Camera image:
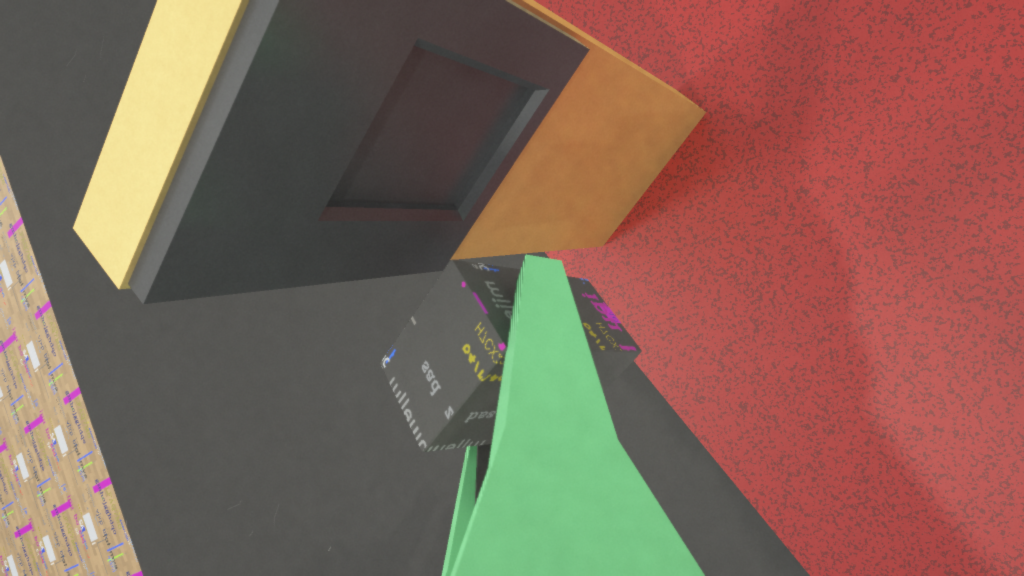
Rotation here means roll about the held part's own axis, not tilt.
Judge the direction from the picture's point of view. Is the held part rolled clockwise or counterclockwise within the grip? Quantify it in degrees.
23° clockwise
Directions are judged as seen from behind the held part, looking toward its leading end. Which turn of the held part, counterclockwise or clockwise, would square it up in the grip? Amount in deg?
23° counterclockwise
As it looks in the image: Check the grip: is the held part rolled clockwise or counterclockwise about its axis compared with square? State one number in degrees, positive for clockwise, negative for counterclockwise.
23
